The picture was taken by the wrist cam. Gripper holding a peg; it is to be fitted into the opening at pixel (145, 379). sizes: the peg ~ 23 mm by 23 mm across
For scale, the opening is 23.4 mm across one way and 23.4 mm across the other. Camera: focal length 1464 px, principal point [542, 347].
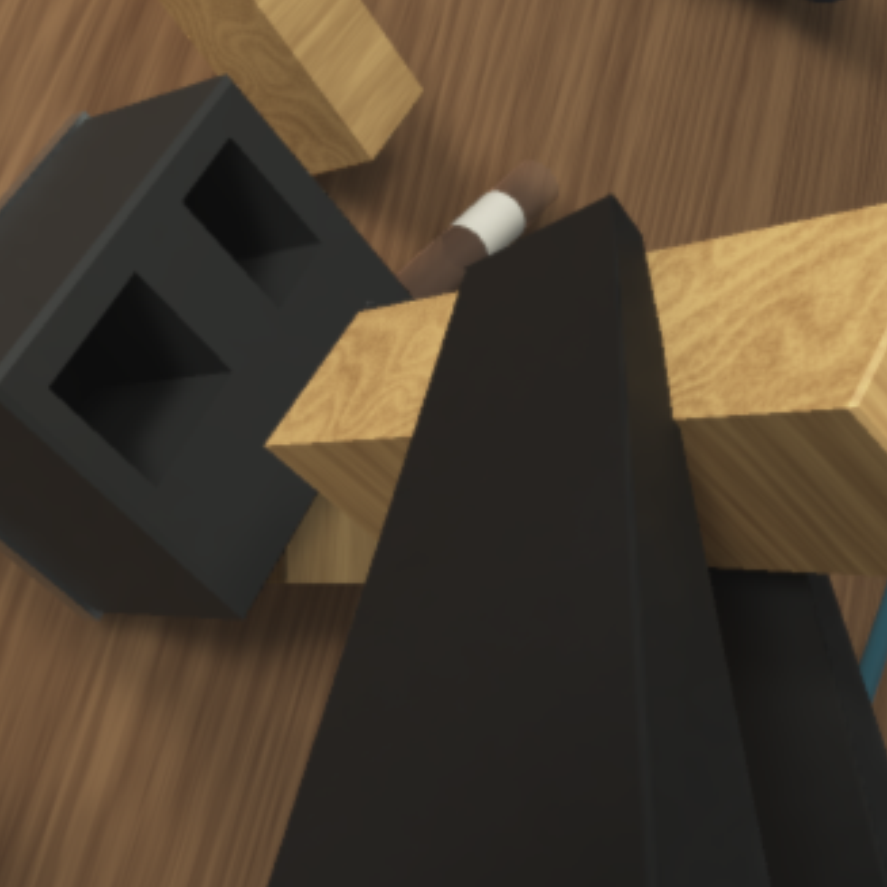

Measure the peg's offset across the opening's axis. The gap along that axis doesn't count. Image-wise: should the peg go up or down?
Up

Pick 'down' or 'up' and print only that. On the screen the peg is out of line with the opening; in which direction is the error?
down

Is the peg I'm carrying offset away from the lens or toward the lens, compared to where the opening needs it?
It's offset away from the lens.

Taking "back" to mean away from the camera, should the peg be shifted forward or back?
forward

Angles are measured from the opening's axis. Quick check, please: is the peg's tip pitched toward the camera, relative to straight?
No

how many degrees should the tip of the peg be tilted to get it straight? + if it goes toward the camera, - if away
+13°
